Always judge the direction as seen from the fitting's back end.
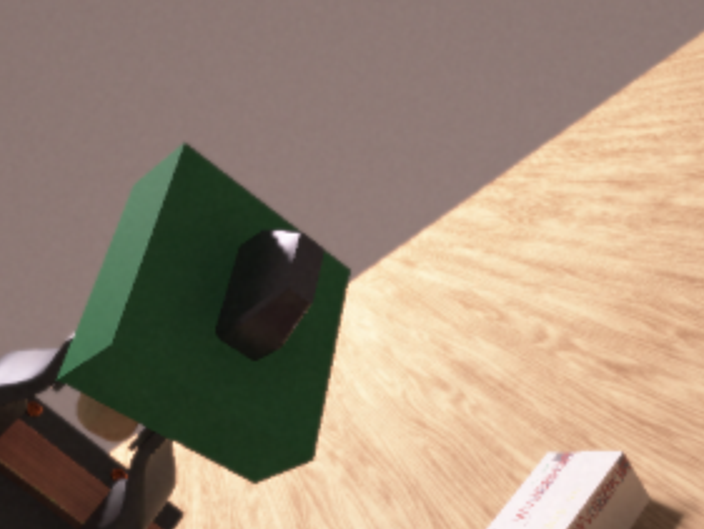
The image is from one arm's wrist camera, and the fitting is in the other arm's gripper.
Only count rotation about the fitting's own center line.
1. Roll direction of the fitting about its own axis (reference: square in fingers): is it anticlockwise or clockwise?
clockwise
